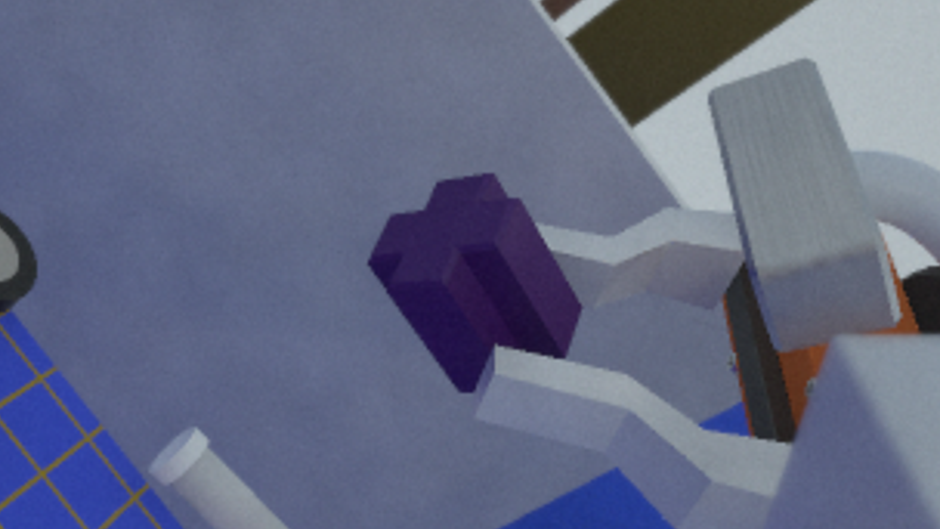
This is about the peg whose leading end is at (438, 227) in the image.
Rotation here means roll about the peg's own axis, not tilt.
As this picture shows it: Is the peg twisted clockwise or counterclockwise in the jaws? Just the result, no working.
clockwise

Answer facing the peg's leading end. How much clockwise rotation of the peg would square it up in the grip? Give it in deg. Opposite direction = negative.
-18.2

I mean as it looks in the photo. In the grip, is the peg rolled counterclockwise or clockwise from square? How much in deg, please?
18.2° clockwise

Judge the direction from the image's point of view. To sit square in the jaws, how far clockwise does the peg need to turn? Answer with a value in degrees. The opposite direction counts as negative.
-18.2
